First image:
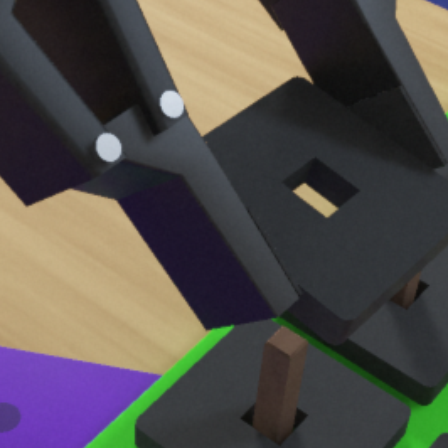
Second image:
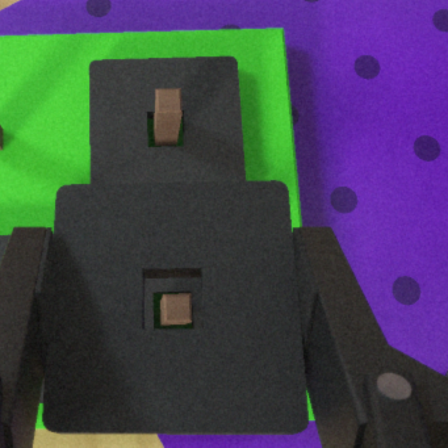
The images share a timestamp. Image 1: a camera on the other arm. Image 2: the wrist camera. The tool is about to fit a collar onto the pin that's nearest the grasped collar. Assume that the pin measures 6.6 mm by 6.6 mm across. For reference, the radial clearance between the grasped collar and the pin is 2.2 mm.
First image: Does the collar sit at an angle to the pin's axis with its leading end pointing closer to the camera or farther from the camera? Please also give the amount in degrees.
1.3 degrees farther
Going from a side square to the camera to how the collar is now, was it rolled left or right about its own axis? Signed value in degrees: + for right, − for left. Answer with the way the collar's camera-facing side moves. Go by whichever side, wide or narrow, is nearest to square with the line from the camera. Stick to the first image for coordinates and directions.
-20.4
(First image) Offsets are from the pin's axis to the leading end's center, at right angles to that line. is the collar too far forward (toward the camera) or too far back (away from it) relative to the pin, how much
too far back, 2.8 mm
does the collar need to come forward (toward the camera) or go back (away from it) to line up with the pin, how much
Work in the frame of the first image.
forward, 2.8 mm
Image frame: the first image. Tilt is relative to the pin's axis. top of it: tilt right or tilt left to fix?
left
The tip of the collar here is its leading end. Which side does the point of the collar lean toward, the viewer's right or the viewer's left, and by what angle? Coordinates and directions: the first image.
The viewer's left, 9.9°
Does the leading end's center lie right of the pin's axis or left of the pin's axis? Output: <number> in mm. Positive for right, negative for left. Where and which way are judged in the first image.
0.3
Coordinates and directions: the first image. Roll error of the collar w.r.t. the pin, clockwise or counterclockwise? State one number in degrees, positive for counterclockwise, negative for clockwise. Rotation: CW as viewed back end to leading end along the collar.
-1.7
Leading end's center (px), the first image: x=309, y=212
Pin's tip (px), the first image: x=286, y=340
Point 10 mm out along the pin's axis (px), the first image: x=292, y=309
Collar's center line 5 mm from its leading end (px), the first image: x=317, y=195
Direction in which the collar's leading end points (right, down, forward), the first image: [-0.19, 0.70, 0.69]
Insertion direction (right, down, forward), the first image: [-0.03, 0.75, 0.66]
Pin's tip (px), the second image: x=177, y=307
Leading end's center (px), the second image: x=173, y=306
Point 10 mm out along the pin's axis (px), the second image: x=180, y=306
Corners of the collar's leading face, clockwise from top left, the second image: x=62, y=197, x=283, y=193, x=304, y=435, x=49, y=434
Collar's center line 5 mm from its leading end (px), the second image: x=172, y=300
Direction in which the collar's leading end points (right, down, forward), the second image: [0.07, 0.42, 0.90]
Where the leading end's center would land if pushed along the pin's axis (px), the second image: x=167, y=312
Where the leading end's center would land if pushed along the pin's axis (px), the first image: x=289, y=331
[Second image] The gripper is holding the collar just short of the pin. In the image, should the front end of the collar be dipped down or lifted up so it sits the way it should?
up
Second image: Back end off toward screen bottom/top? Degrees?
Toward screen top, 9.2°
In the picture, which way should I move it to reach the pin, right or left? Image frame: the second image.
right
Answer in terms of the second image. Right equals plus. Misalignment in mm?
-2.6 mm
